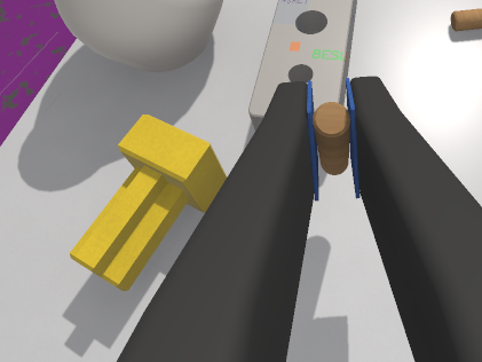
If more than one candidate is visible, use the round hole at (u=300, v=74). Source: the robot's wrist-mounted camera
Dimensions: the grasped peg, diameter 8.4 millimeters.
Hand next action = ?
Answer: Swing the grasped peg's back end 12° further from the camera, pivoting on its tip. Shift the grasped peg 7 mm to the left and 36 mm further from the camera. Then push it straight in.

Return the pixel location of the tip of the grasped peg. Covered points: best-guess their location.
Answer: (334, 161)

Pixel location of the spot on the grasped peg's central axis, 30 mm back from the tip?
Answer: (332, 131)

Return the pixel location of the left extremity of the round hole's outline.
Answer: (288, 76)

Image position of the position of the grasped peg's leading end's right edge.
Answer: (346, 159)

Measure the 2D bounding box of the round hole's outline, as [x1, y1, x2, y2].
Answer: [288, 64, 313, 84]

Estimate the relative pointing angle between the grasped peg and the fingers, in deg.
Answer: 45°

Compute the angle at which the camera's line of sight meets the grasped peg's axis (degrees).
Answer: 14°

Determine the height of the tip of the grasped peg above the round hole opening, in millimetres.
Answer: 3 mm

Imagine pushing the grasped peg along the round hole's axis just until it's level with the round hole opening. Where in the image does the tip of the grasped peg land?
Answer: (335, 166)
